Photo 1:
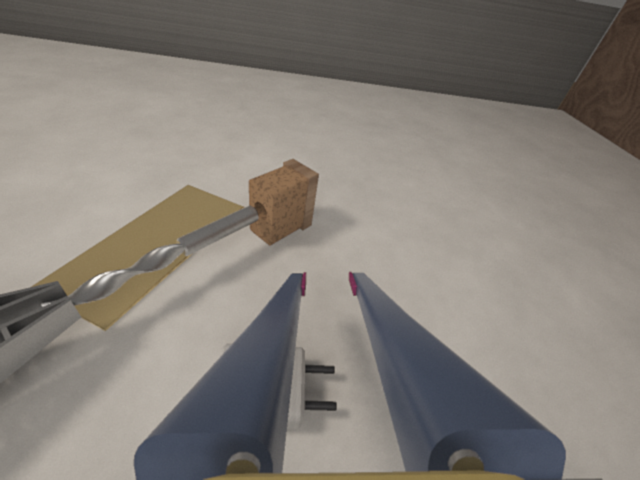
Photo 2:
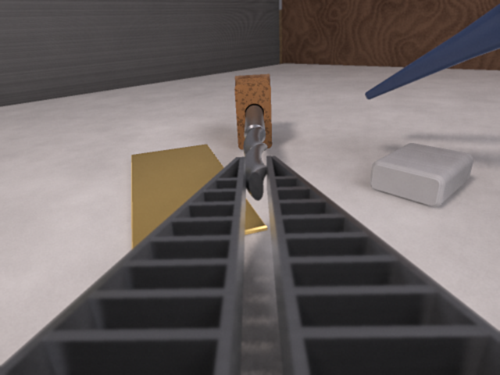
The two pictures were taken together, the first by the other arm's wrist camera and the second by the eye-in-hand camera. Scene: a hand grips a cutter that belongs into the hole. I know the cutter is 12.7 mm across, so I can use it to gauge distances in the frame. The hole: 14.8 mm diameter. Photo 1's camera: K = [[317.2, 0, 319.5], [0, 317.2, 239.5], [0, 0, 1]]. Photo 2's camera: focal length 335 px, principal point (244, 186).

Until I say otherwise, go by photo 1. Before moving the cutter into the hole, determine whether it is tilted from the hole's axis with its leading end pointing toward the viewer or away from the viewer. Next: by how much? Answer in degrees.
0 degrees
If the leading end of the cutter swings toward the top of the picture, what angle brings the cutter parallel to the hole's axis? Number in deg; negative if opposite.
0
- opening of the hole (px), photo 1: (260, 210)
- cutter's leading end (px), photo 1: (254, 212)
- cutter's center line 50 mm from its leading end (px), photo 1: (192, 242)
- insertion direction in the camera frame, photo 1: [0.67, -0.43, 0.61]
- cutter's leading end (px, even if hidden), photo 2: (254, 113)
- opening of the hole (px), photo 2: (254, 113)
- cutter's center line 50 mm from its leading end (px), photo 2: (254, 132)
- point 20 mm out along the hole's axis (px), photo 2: (254, 119)
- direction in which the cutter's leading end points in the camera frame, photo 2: [0.02, -0.42, 0.91]
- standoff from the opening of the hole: 6.3 mm
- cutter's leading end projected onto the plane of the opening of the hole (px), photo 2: (254, 111)
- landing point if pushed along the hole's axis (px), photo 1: (260, 209)
